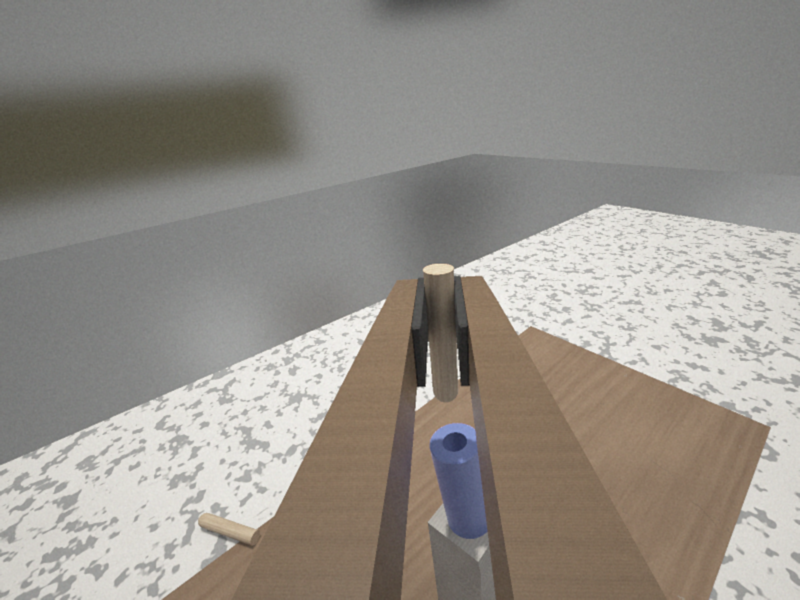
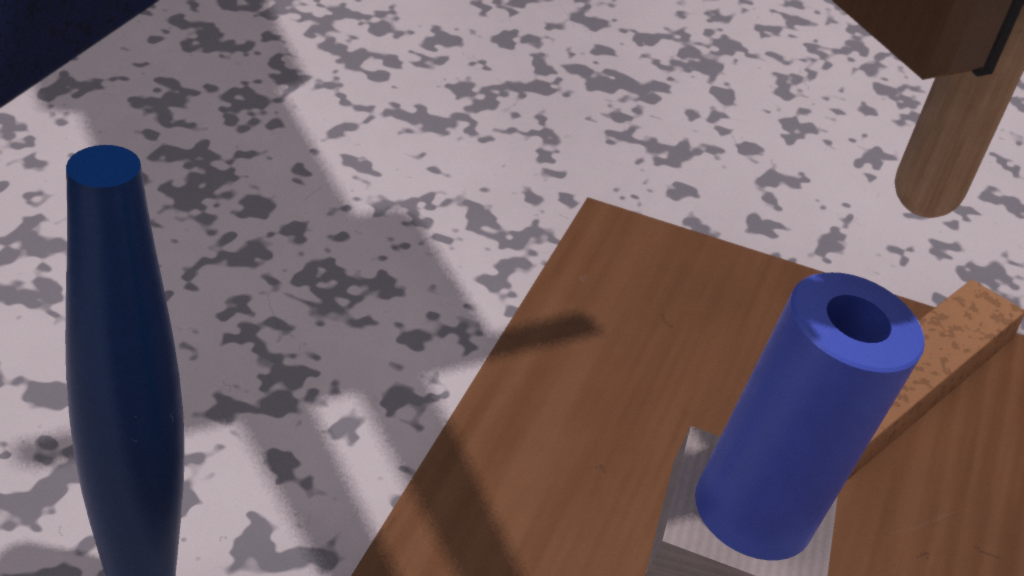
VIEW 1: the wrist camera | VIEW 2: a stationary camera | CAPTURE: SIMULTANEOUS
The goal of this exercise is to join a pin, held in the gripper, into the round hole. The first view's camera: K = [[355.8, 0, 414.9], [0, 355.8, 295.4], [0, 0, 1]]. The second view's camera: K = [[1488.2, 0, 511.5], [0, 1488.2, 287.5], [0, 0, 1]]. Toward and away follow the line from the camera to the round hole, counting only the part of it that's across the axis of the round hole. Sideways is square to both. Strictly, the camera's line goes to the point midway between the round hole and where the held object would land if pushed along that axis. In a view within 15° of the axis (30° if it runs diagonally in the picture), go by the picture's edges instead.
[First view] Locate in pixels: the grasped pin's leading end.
(446, 399)
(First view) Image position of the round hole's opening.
(454, 441)
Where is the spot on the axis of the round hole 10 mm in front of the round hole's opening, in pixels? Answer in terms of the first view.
(450, 420)
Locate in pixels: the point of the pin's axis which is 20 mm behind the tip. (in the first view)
(443, 349)
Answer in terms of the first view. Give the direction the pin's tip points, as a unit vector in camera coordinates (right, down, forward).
[0.08, 0.91, 0.41]
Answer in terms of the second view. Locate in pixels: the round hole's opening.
(858, 318)
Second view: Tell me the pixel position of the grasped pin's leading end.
(920, 208)
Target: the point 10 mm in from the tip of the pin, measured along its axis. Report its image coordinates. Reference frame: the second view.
(947, 145)
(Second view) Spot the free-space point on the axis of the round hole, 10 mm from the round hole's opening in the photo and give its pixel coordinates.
(889, 263)
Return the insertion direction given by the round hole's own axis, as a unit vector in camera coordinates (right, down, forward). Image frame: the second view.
[-0.23, 0.72, 0.66]
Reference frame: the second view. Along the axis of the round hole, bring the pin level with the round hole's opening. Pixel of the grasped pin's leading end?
(859, 319)
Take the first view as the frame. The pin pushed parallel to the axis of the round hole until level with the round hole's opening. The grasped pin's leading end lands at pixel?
(454, 441)
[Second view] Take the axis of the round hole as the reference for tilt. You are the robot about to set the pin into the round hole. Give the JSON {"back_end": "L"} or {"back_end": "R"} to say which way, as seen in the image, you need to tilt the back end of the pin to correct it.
{"back_end": "R"}
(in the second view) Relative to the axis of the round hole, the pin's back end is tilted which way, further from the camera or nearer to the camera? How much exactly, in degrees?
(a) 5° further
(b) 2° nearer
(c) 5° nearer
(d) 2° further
c
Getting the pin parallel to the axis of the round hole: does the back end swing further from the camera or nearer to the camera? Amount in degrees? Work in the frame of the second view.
5° further
